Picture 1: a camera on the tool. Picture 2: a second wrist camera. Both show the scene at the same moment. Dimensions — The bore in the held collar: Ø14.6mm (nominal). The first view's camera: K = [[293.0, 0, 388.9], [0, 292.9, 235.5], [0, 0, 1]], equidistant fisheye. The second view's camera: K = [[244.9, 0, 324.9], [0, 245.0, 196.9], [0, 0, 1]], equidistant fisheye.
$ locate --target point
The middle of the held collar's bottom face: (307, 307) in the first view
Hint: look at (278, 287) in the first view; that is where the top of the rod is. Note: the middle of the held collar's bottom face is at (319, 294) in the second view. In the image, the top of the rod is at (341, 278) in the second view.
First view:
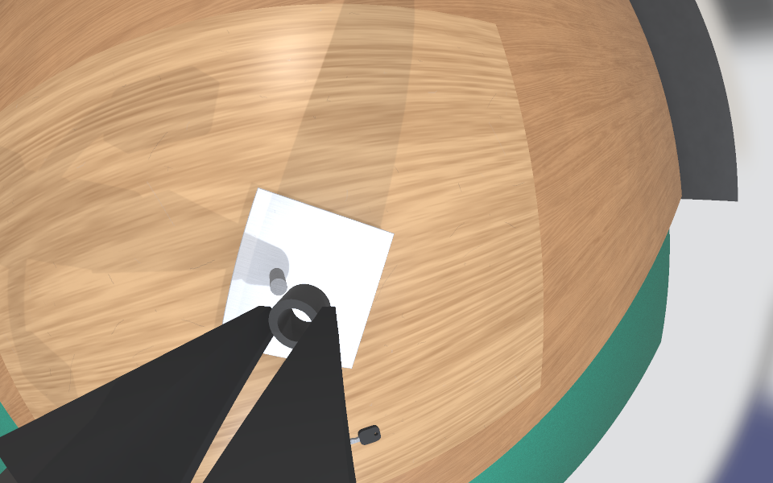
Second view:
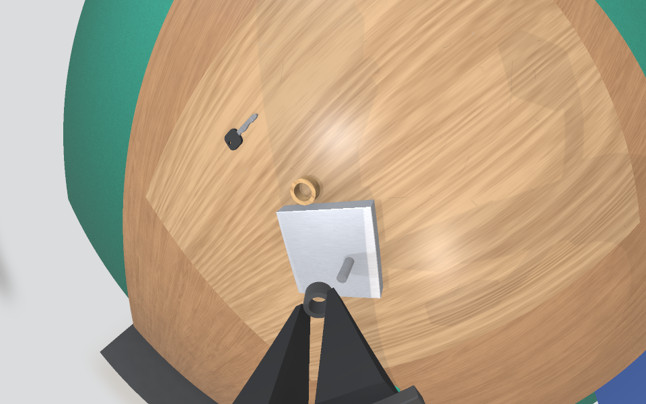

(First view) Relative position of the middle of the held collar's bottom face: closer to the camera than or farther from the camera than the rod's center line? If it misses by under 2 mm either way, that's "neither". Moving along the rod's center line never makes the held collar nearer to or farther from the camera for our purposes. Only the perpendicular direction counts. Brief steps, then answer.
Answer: The first view: leading end at (307, 307), rod at (278, 287)
The second view: leading end at (319, 294), rod at (341, 278)
Let g be the gap along the axis, d the offset away from the first view's camera, and s the offset to the right in the first view
s ≈ 10.2 mm
In the first view it looks 10.8 mm out along the axis: 0.25 g + 0.96 d - 0.13 s = 10.8
In the second view it looks 18.4 mm out along the axis: 0.66 g - 0.39 d + 0.64 s = 18.4
Solving: g = 22.1 mm, d = 6.9 mm
Answer: farther
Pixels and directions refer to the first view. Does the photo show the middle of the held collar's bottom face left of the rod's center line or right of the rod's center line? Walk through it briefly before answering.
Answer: Leading end at (307, 307), rod at (278, 287)
Gap along the axis ≈ 21.9 mm
Pushed straight on, it lands at (301, 293)
Its miss has a component of 19.6 px right
Scale that way ≈ 1.92 px/mm
Offset = 19.6 / 1.92 = 10.2 mm
Answer: right
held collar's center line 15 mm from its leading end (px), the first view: (297, 321)
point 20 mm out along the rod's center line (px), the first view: (280, 298)
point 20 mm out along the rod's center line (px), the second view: (334, 294)
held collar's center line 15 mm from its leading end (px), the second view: (318, 303)
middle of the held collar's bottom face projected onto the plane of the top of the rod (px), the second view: (327, 277)
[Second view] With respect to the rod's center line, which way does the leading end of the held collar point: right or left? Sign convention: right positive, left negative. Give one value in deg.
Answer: -12
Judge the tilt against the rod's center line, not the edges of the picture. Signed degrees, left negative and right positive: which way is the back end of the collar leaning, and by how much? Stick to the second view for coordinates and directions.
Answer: +12°
